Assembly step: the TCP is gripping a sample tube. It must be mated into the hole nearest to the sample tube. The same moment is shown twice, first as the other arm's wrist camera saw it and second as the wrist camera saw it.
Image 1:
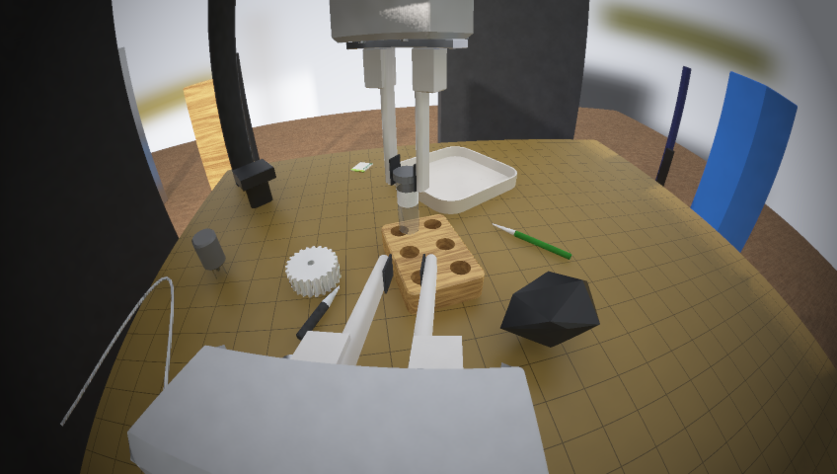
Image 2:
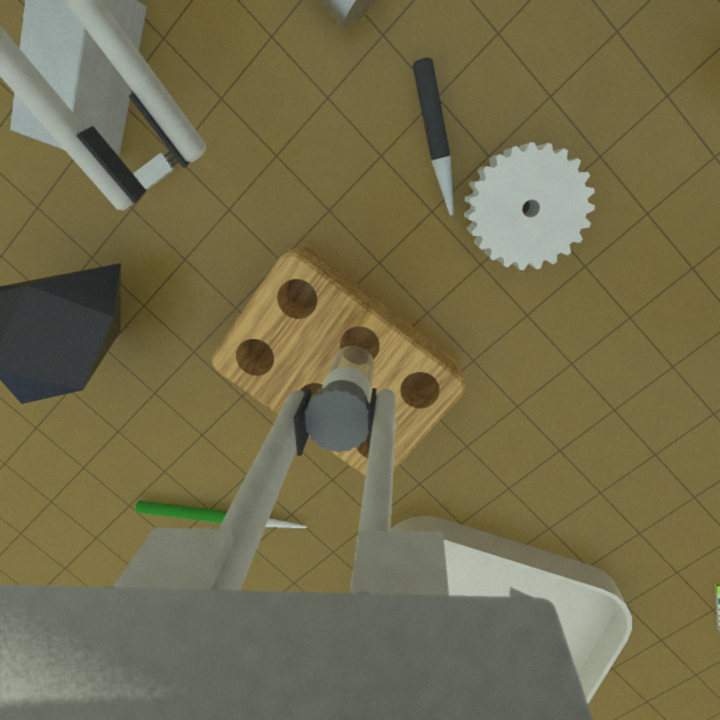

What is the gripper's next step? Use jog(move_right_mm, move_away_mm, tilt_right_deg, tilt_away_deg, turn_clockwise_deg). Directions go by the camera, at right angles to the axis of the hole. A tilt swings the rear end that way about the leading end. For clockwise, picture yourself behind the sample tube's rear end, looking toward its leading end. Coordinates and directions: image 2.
jog(0.0, -0.8, 0, 0, 0)
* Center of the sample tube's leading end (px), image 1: (409, 229)
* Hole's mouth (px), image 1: (409, 251)
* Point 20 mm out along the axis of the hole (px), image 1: (408, 234)
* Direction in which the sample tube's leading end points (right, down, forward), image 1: [0.02, 0.80, 0.60]
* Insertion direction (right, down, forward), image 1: [0.02, 0.80, 0.60]
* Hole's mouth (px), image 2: (359, 345)
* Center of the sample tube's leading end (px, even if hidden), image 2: (354, 365)
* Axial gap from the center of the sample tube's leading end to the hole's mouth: 25.2 mm
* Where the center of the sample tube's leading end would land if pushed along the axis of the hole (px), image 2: (359, 347)
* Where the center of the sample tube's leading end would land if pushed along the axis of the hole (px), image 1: (410, 251)

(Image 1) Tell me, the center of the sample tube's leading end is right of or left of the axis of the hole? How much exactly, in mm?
0.7 mm right
